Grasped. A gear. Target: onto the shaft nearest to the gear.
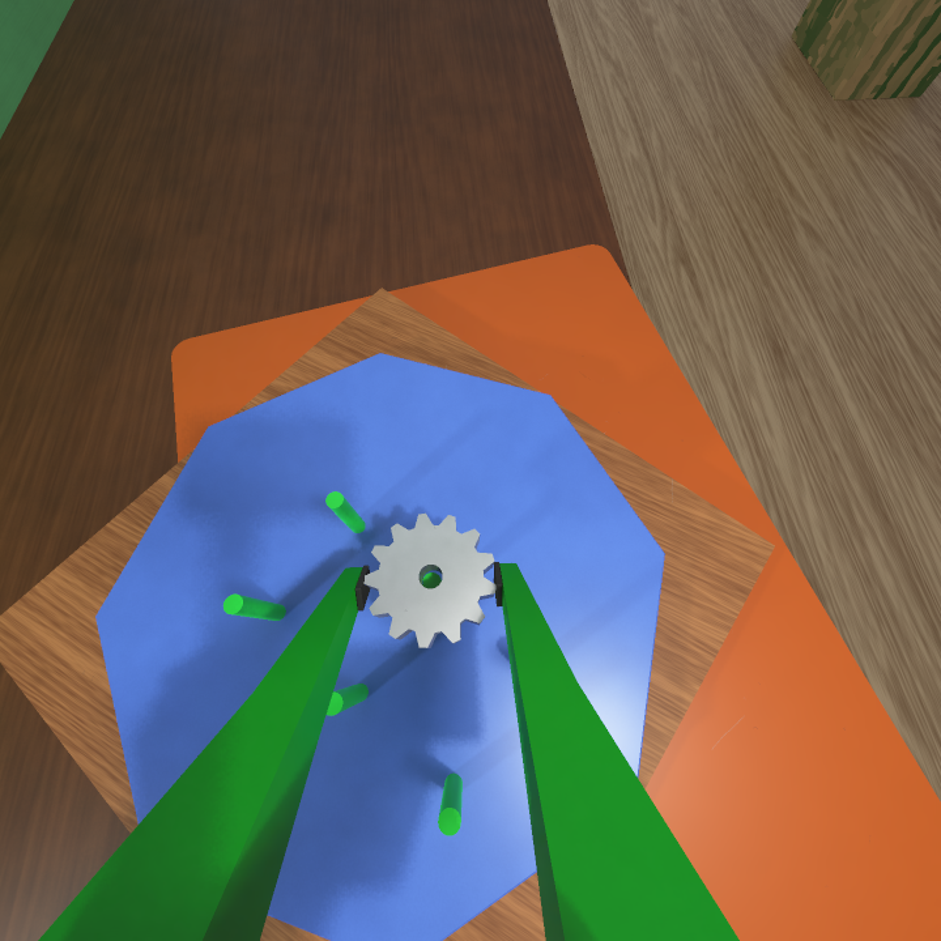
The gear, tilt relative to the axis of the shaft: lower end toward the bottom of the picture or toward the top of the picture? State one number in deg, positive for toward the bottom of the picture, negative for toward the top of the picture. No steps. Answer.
0
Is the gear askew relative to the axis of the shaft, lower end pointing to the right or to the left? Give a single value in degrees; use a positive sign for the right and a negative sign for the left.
0
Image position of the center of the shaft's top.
(431, 582)
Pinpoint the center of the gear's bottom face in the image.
(433, 581)
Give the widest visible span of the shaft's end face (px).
20 px
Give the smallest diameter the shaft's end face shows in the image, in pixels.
19 px
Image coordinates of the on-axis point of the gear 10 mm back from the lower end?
(431, 577)
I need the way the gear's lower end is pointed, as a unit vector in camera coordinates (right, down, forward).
[0.00, 0.38, 0.92]
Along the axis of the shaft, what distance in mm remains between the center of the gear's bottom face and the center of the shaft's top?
Can't tell exactly from nearly end-on: roughly 0 to 10 mm. A side view would help.
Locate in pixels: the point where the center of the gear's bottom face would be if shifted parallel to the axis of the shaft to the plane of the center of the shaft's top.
(433, 582)
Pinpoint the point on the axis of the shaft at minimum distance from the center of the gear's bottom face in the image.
(431, 581)
